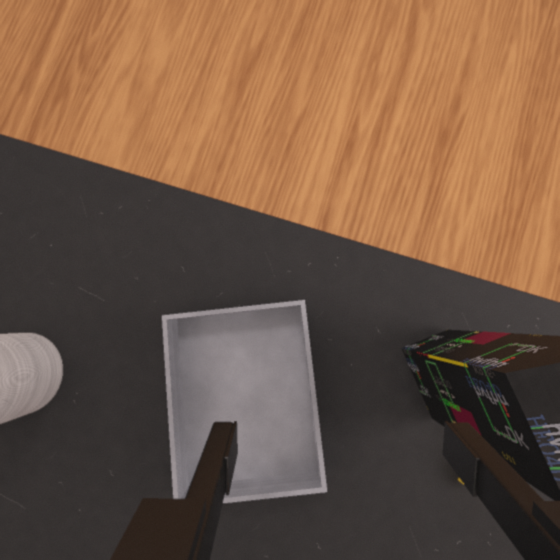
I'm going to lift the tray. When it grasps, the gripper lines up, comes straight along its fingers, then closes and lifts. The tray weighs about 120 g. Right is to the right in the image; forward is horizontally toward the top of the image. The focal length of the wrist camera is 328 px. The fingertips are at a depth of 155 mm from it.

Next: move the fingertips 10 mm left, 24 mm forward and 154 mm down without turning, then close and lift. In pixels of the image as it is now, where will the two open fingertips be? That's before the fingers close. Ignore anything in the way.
(250, 353) and (353, 353)

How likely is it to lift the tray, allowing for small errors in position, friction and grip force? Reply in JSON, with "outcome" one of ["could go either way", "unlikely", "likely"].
{"outcome": "likely"}

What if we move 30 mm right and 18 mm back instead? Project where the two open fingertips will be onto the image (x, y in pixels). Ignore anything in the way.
(302, 478) and (511, 479)

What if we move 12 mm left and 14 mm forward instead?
(214, 406) and (416, 407)

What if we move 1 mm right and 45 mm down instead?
(250, 411) and (409, 411)

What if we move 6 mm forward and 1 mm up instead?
(237, 424) and (443, 425)

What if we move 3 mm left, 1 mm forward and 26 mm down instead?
(238, 417) and (414, 418)

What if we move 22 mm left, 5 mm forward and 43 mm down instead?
(212, 403) and (372, 404)

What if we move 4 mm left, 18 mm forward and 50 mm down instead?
(242, 379) and (396, 380)
